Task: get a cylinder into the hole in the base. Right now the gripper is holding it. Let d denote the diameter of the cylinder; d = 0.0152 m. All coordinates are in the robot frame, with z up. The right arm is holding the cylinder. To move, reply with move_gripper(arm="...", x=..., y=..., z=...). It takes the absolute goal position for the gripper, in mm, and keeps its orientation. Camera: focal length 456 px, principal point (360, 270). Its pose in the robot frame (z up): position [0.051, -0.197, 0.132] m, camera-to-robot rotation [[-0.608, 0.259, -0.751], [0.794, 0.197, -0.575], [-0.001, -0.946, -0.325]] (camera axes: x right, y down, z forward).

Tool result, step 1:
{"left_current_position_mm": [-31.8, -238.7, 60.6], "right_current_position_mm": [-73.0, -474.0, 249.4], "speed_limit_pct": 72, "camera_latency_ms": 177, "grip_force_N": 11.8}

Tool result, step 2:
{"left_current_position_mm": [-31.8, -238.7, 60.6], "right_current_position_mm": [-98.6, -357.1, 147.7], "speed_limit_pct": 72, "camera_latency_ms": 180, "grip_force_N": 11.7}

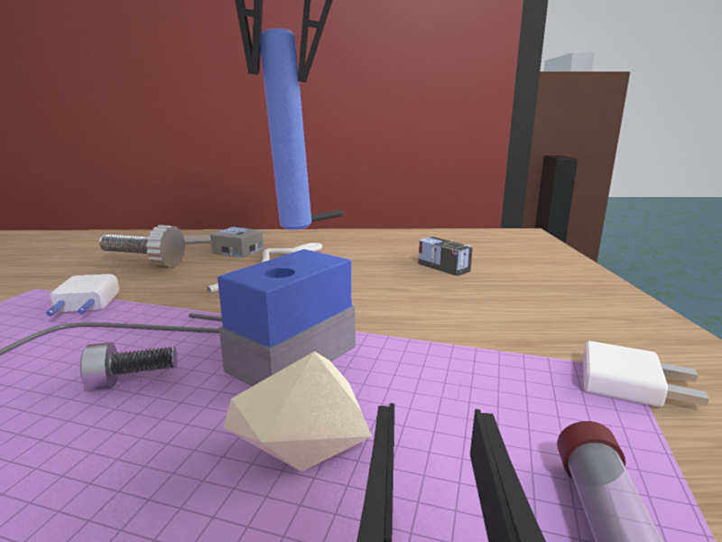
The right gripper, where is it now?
[-98.6, -357.1, 147.7]
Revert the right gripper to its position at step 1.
move_gripper(arm="right", x=-73.0, y=-474.0, z=249.4)
